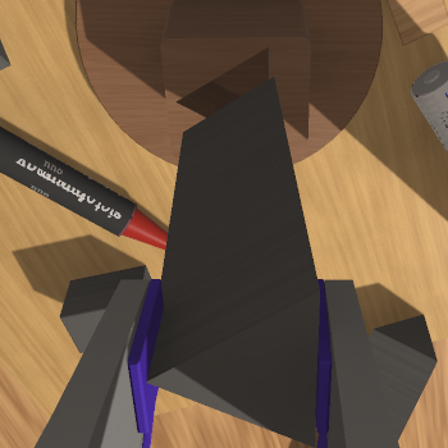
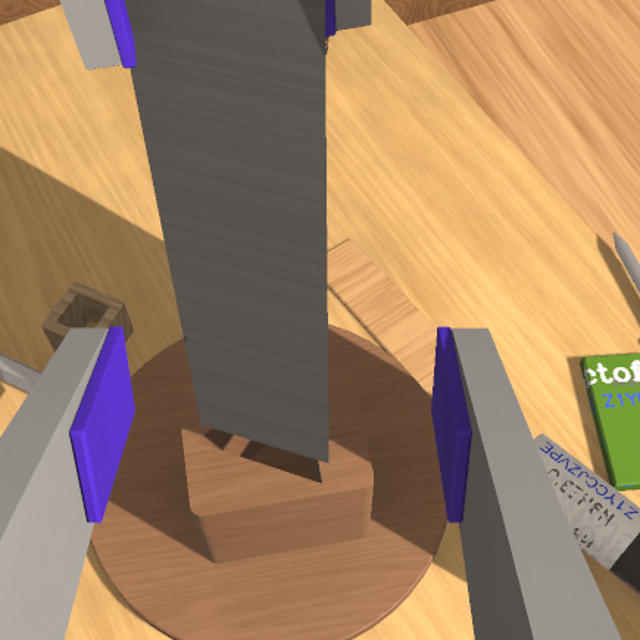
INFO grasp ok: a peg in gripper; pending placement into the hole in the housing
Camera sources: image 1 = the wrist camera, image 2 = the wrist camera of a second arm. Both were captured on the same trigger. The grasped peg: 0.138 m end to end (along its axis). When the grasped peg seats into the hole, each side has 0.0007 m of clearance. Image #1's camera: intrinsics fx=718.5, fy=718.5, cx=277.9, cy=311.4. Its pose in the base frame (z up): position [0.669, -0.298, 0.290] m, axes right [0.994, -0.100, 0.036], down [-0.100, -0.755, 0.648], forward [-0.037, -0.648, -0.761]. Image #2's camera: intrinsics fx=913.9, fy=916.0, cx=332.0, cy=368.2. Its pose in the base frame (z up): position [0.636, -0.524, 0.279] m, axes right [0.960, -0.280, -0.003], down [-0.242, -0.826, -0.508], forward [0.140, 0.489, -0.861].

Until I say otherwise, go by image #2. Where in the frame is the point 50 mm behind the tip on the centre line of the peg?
(268, 283)
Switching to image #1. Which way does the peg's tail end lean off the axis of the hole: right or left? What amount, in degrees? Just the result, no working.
right, 1°
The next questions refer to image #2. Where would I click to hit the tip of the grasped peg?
(278, 413)
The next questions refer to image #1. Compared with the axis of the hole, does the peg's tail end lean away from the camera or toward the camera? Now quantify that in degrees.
toward, 8°
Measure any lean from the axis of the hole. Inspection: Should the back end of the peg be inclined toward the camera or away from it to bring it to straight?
The back end should be inclined 8° away from the camera.
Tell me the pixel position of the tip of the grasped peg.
(244, 130)
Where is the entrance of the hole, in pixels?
(237, 101)
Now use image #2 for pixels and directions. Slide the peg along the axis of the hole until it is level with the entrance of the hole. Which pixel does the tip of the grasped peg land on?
(281, 438)
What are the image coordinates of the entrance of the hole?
(272, 428)
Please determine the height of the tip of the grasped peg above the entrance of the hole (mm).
15.6 mm
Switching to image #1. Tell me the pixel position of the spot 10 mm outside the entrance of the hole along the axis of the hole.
(237, 113)
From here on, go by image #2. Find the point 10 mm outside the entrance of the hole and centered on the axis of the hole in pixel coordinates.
(270, 412)
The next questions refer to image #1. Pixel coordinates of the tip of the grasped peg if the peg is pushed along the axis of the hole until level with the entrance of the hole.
(244, 110)
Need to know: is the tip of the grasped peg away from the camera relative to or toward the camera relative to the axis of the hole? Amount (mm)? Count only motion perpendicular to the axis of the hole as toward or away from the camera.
away, 3.6 mm
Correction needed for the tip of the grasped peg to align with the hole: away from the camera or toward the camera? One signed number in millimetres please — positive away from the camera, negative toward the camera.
-3.6
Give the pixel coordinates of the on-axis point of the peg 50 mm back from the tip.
(247, 188)
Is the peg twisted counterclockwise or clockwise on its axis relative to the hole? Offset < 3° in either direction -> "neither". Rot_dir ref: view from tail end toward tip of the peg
neither
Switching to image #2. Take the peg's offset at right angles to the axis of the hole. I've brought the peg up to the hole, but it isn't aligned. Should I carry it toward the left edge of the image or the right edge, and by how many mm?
The left edge, 2.3 mm
